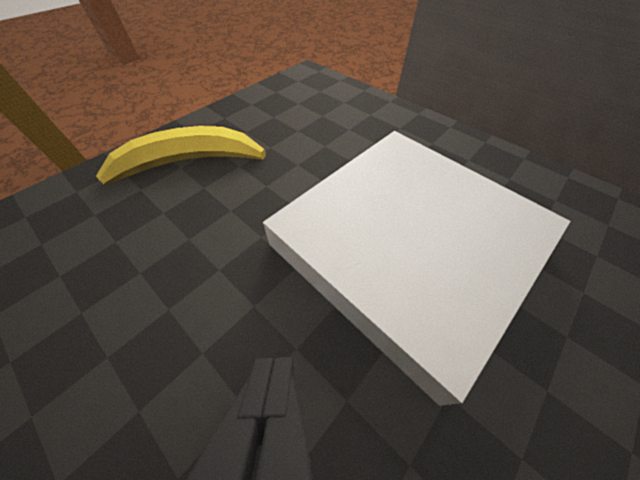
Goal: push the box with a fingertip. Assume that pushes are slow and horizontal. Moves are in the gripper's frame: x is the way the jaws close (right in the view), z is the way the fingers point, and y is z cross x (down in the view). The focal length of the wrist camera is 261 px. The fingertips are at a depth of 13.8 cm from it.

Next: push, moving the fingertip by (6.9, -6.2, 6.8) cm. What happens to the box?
It slides, and turns clockwise by about 15° (seen from above).

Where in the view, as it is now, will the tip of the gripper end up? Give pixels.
(376, 227)

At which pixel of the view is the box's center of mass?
(411, 233)

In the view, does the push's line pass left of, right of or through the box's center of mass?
Left of it
